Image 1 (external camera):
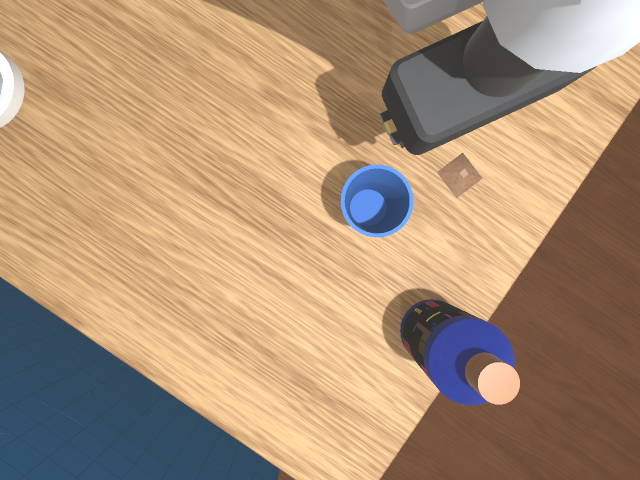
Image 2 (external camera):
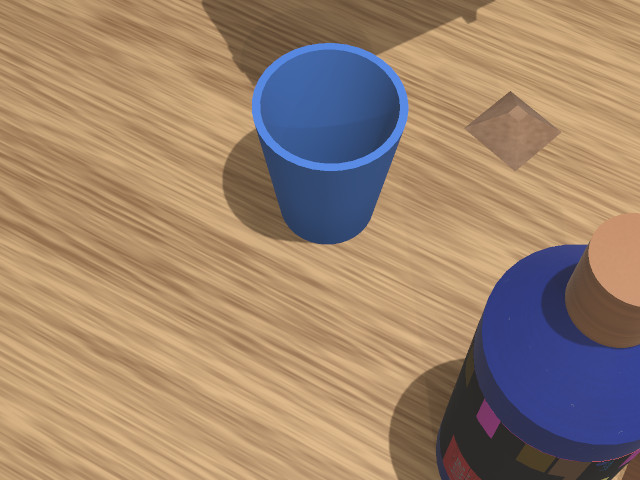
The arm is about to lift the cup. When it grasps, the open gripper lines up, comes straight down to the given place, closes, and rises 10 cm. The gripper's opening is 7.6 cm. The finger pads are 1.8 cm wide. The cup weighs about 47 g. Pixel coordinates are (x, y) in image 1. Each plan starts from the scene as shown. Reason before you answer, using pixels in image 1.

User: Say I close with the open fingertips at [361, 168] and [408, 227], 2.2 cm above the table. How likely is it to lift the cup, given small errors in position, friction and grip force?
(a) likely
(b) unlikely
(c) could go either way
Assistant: Way in: clear.
The fingers overlap it by 5.9 cm from their tips.
Width at the pads: 6.2 cm
Once gripped, the pads press on it about 10° from head-on.
Weight: about 47 g
Center of mass: [371, 204], 1.8 cm horizontally from the middle of where it's gripped
The pads can hold that.
Answer: a

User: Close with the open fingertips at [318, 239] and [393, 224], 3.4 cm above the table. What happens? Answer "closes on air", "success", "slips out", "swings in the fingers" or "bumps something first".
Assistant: Way in: a finger hits the cup at [405, 223].
Answer: bumps something first
